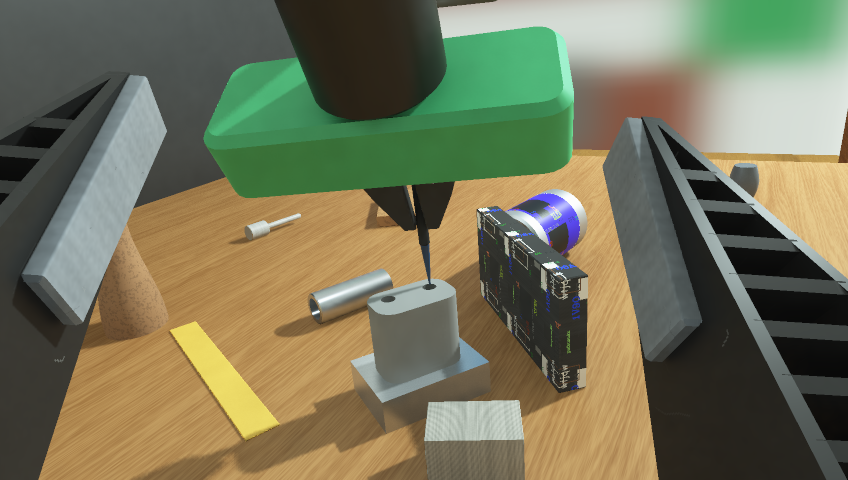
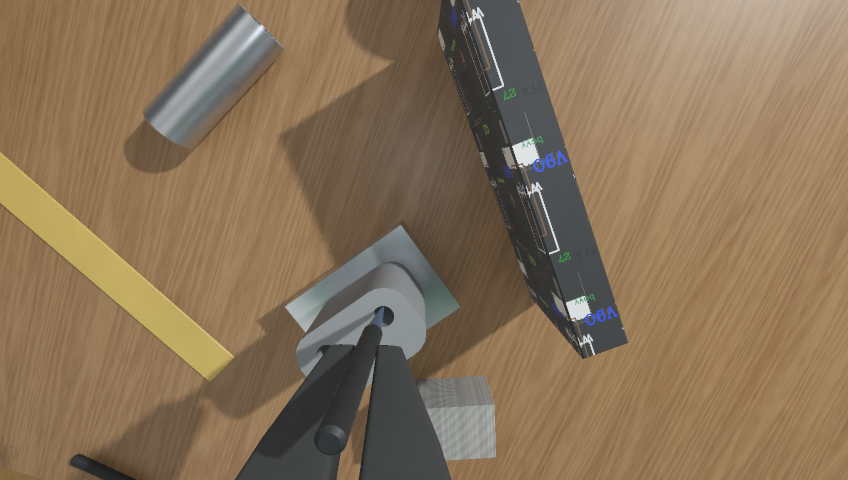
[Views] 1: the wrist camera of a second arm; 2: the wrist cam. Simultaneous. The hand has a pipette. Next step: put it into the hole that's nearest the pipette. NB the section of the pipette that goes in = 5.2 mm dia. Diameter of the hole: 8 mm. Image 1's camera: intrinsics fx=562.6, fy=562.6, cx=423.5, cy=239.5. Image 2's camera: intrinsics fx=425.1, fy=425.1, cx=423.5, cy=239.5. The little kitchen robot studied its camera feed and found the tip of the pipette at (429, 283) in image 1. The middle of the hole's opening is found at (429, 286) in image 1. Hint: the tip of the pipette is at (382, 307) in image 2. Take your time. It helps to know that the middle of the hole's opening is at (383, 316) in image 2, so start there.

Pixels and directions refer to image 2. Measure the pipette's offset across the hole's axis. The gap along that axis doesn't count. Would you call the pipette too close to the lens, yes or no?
Yes
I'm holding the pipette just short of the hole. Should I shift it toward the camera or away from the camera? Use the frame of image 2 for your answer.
I should shift it away from the camera.
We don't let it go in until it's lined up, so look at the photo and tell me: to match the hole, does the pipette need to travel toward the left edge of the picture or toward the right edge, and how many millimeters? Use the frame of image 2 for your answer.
Toward the right edge, 1 mm
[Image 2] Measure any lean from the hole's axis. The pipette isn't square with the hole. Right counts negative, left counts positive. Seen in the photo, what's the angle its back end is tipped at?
3°
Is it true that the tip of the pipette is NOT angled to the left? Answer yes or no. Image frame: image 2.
yes
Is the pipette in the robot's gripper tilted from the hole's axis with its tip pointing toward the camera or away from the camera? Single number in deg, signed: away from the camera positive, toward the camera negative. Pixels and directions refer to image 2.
1
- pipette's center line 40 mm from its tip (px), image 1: (421, 217)
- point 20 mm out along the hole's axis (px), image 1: (426, 254)
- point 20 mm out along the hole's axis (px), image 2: (378, 338)
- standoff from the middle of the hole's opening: 0 mm
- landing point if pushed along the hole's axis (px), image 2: (382, 307)
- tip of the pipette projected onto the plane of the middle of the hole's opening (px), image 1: (429, 284)
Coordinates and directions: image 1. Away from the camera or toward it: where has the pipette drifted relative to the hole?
Away from it
